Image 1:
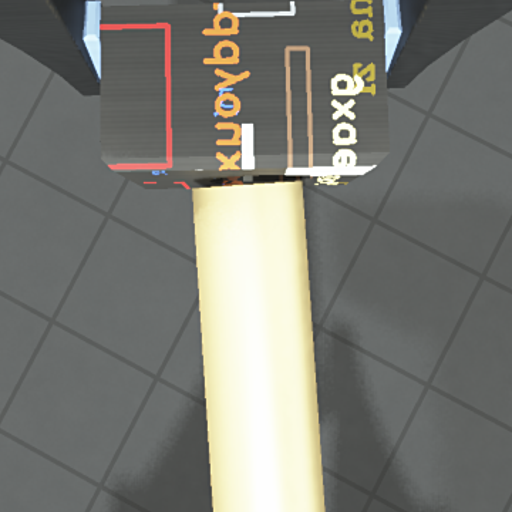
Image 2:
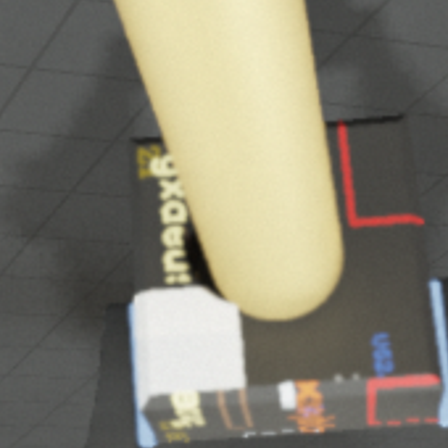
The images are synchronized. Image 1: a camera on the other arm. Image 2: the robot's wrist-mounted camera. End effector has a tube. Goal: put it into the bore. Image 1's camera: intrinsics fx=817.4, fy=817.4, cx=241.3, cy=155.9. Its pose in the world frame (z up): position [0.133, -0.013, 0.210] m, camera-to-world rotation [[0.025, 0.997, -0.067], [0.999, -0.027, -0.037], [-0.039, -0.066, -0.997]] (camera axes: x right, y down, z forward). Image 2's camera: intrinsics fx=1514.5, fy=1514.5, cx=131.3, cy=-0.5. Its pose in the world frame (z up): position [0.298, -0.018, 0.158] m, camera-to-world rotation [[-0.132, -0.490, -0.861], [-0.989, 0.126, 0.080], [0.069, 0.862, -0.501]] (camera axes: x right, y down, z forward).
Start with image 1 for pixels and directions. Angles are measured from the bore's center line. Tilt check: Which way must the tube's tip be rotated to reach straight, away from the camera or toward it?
The tip must be rotated 4° away from the camera.
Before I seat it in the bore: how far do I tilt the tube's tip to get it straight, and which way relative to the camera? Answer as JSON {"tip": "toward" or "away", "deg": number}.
{"tip": "away", "deg": 4}
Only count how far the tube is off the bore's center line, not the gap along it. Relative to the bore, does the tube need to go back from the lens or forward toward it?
Back from the lens, 3.0 mm.
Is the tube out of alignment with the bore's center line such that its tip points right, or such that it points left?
left
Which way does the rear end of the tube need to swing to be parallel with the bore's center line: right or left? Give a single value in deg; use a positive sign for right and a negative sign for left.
-2
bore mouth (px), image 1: [268, 180]
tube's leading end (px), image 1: [247, 184]
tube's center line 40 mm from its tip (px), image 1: [266, 475]
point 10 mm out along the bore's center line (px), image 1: [270, 250]
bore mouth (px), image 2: [248, 236]
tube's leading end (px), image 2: [276, 256]
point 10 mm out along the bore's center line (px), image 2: [243, 208]
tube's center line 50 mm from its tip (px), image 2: [222, 45]
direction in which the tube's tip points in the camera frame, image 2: [0.18, 0.52, 0.84]
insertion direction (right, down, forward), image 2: [0.13, 0.45, 0.88]
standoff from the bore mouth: 0.8 mm
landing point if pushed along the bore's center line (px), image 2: [276, 258]
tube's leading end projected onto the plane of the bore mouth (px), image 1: [247, 178]
